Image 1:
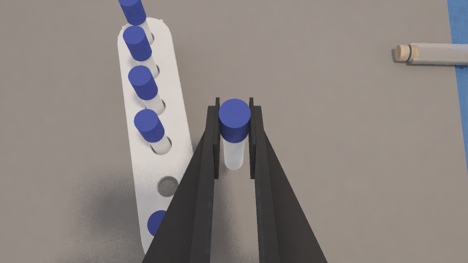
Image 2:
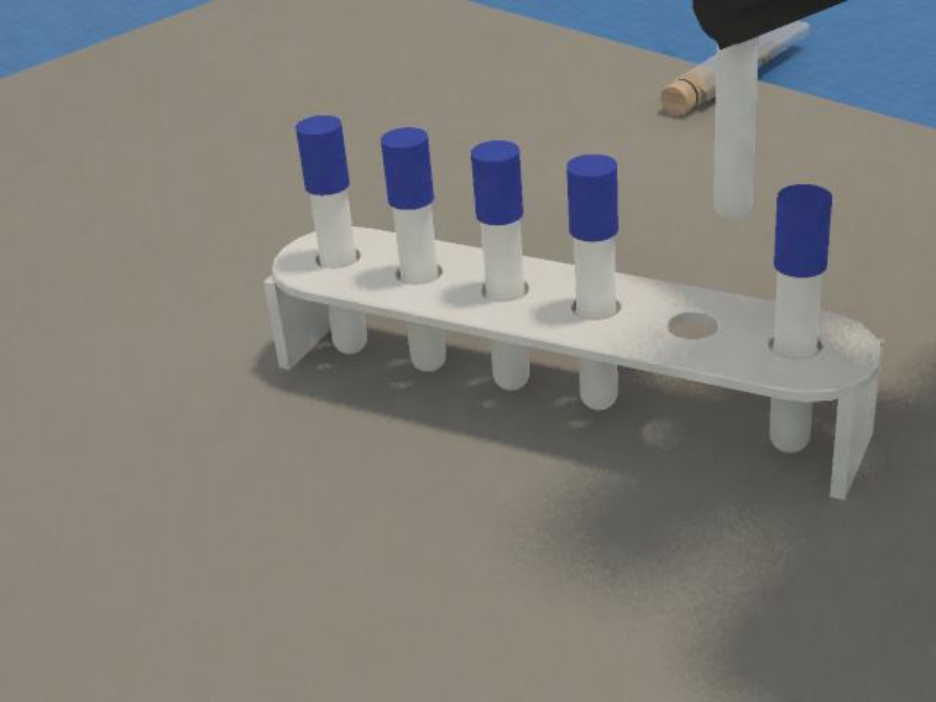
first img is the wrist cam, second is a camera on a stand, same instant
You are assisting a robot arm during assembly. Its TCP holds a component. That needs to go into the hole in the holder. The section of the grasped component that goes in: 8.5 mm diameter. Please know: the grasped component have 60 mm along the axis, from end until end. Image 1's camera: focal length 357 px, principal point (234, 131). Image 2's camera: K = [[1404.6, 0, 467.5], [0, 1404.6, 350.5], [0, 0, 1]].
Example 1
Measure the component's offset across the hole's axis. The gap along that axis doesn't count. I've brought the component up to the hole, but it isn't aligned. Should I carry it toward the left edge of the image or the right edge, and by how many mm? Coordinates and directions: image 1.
The left edge, 32.3 mm
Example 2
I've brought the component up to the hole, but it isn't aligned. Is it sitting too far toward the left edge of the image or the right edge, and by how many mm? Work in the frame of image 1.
The right edge, 32.3 mm
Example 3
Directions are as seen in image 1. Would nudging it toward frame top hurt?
Yes
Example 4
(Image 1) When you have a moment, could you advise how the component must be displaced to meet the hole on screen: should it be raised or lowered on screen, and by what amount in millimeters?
Lowered, 9.4 mm
